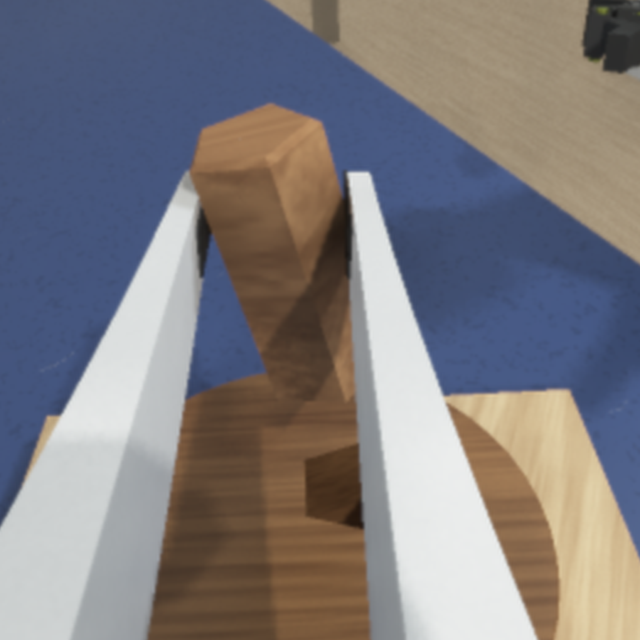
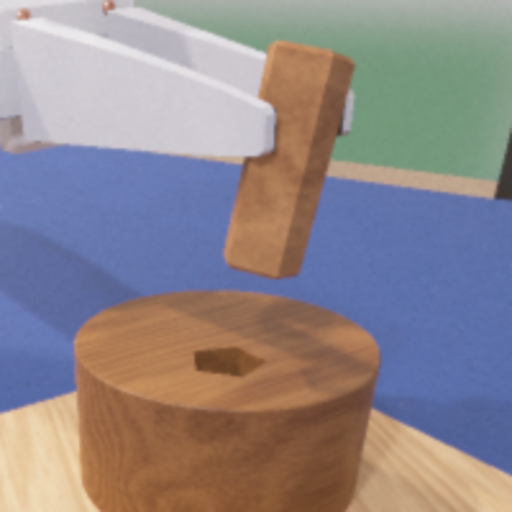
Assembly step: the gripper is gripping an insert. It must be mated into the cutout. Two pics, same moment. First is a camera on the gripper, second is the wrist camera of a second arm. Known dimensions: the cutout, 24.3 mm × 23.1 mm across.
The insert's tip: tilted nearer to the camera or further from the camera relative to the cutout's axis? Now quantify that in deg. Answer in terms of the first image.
0°
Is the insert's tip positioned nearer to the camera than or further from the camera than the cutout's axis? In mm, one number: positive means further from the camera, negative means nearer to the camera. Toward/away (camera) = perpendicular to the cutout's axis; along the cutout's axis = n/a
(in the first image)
5.8
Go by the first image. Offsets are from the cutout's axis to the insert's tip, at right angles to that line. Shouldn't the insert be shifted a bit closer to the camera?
Yes
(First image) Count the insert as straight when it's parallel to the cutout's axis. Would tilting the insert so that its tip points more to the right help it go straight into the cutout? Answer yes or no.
no
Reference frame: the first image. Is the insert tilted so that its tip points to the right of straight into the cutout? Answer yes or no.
yes
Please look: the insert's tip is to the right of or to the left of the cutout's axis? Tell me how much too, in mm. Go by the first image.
4.3 mm left
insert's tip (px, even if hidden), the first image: (327, 368)
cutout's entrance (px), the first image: (351, 484)
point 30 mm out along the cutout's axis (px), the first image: (348, 384)
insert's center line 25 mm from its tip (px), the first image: (295, 272)
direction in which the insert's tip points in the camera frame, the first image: [0.25, 0.82, 0.52]
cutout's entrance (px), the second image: (227, 361)
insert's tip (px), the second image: (257, 270)
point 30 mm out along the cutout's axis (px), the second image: (234, 264)
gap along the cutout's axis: 29.2 mm
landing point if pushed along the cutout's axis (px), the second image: (249, 364)
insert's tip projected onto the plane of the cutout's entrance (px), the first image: (331, 464)
